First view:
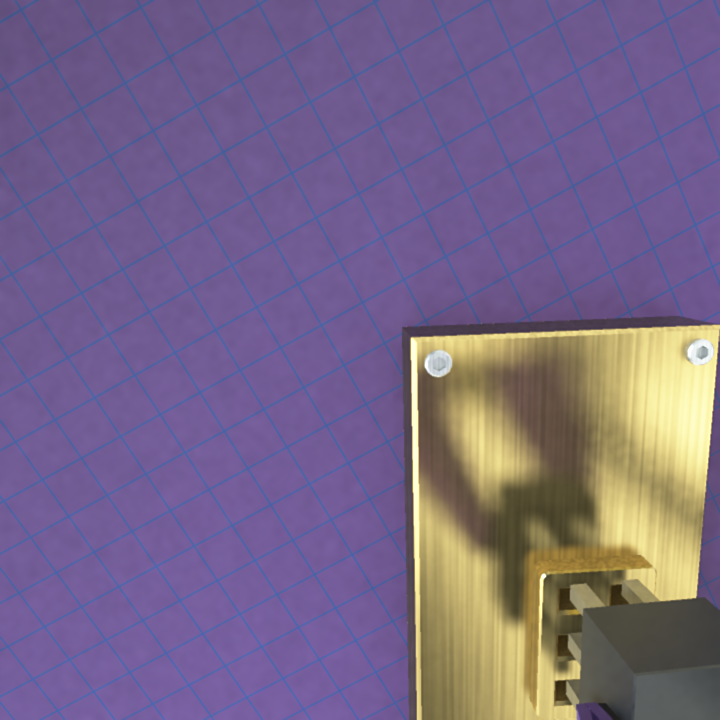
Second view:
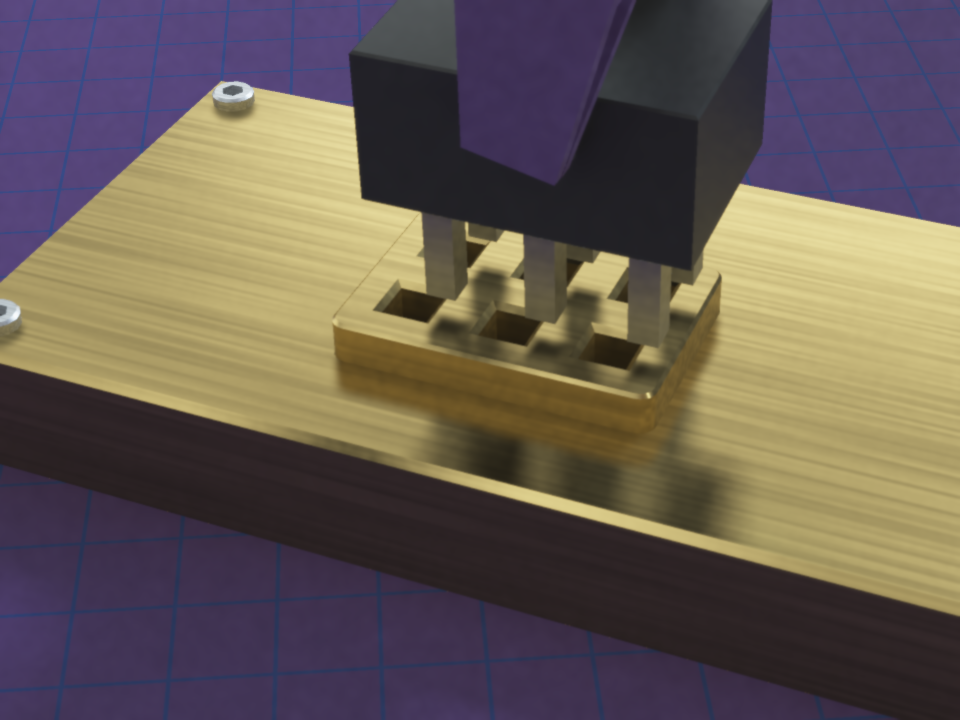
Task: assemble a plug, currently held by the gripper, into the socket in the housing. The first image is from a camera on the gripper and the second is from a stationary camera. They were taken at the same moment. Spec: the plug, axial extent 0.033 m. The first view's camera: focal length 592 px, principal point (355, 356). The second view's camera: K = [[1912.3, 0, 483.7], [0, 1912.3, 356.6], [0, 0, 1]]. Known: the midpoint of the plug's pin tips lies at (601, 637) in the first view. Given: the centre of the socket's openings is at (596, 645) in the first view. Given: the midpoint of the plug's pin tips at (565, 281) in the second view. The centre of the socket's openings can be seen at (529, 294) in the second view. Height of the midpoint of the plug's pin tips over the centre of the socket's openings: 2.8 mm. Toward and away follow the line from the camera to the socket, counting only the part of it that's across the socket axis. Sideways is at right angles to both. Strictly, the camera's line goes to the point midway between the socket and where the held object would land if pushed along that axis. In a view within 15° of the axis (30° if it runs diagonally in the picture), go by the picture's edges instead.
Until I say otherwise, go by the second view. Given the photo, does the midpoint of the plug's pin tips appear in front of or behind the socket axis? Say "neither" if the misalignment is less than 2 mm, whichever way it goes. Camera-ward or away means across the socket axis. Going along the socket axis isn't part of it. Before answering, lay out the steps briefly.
The second view: leading end at (565, 281), socket at (529, 294)
The first view: leading end at (601, 637), socket at (596, 645)
Let g be the gap along the axis, d the offset away from the second view's camera, and s the offset to the right in the second view
s ≈ 4.1 mm
In the second view it looks 1.5 mm out along the axis: 0.82 g + 0.57 d - 0.01 s = 1.5
In the first view it looks 2.1 mm across the axis (right is positive): -0.98 d + 0.19 s = 2.1
Solving: g = 2.8 mm, d = -1.3 mm
So: neither

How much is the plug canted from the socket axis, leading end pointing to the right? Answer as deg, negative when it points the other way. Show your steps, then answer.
Leading end at (565, 281)
10 mm back along its center line: (564, 208)
If it were straight, that would be at (566, 206)
The difference has a component of 1.3 px to the left
At about 9.07 px/mm, that's 1.3 / 9.07 = 0.1 mm
Its back end leans asin(0.1 / 10) = 1° that way, so its leading end points to the right
So: 1

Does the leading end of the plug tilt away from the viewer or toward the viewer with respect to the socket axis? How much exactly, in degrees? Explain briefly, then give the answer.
If it were straight, the plug would be seen about 56° from end-on
It's seen about 53° from end-on
Its back end leans 56 - 53 = 3° toward the viewer, so its leading end points away from the viewer
So: Away, 3°

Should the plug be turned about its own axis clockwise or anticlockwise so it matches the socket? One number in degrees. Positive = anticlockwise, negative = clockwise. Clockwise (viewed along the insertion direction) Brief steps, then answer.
Across its leading end, its midline runs from (454, 256) to (681, 307)
Matched to the socket, that would run from (454, 256) to (681, 307)
So it's rolled about 0°
So: 0
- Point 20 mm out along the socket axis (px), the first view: (641, 713)
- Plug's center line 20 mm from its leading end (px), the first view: (653, 704)
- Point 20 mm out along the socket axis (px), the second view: (529, 143)
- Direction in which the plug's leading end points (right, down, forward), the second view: [0.03, 0.77, 0.63]
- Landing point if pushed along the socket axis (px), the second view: (565, 301)
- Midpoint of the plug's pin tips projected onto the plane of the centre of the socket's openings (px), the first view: (595, 629)

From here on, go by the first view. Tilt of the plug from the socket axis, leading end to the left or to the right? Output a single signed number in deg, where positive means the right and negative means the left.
-2

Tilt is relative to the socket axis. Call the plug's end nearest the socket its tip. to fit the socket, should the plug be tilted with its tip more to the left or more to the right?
right
